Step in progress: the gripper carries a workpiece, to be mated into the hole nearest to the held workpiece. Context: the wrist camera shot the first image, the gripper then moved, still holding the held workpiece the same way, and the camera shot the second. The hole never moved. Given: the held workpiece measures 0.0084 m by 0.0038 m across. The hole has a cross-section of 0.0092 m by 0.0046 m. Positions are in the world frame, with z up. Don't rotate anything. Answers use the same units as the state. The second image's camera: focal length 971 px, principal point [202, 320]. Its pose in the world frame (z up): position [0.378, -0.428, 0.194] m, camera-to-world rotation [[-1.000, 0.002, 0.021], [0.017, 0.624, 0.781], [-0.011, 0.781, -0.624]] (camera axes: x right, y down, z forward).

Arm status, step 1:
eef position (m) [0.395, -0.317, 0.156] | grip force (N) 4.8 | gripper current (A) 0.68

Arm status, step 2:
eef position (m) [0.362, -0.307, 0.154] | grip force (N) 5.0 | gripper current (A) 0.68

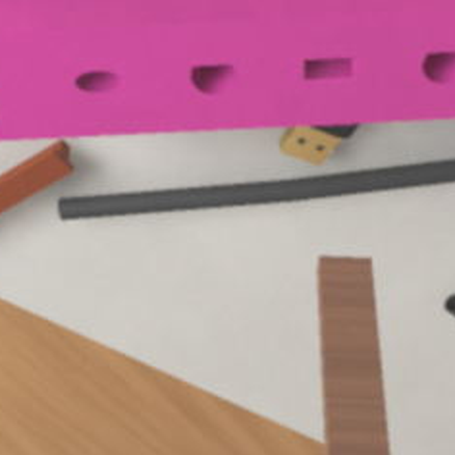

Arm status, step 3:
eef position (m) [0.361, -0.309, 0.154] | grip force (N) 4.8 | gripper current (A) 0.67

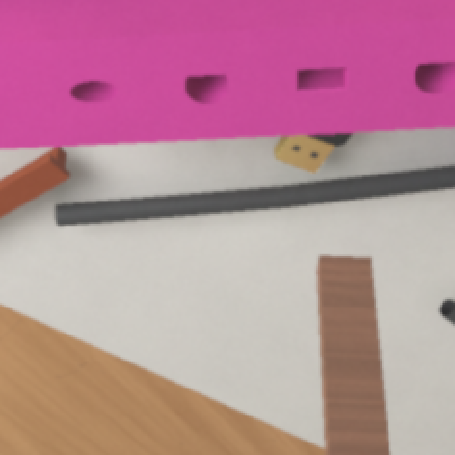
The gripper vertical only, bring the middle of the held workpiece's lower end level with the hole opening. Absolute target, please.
[0.361, -0.309, 0.107]
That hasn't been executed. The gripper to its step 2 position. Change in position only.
[0.001, 0.002, 0.000]
